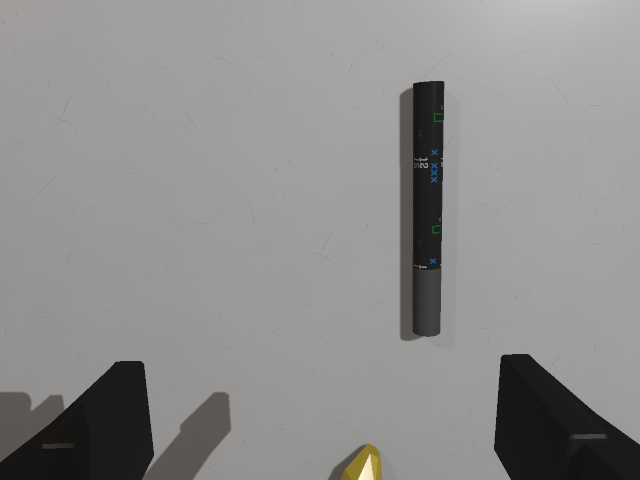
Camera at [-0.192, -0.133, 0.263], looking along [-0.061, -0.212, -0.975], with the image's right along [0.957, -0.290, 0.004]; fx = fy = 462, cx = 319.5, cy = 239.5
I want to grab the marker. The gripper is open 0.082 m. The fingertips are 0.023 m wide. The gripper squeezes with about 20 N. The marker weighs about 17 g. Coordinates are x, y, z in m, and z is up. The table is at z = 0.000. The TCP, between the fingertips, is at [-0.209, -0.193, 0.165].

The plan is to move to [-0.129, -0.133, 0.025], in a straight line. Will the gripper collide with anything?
No
